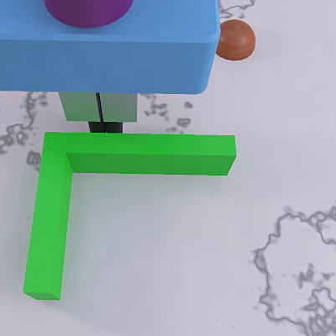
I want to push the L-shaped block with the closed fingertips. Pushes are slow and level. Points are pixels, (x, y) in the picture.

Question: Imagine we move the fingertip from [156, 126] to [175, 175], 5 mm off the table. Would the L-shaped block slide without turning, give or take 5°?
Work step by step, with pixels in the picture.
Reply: In the picture, it goes mostly down.
The center of mass is at [104, 182]. Projected to the push's height, it's at [106, 188].
The push's line passes right of the center of mass.
Pushing down, right of the center of mass, turns it clockwise.
Answer: No.
